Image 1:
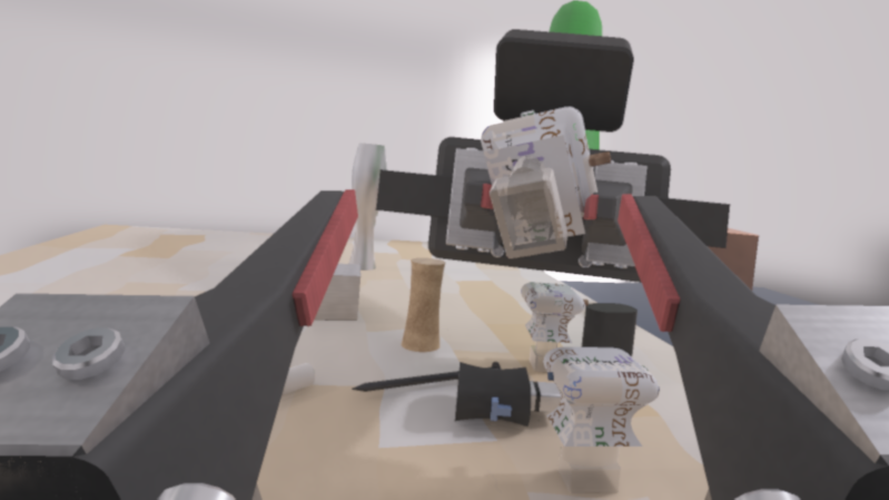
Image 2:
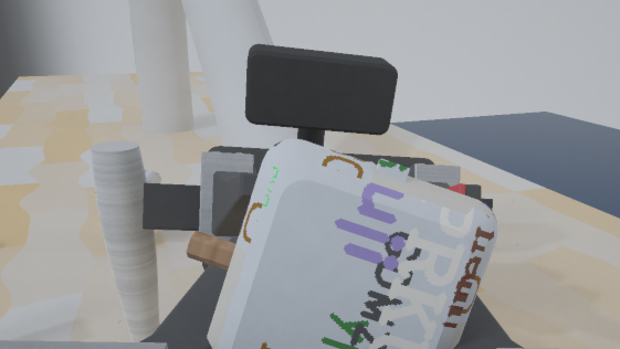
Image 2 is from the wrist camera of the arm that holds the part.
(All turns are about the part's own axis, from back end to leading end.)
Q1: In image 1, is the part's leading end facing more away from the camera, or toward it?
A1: Toward
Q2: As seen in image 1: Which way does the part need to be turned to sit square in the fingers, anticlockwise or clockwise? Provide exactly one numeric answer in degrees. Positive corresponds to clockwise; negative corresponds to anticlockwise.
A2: 17.6
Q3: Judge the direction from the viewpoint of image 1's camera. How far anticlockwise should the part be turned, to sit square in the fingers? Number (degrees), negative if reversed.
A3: -17.6
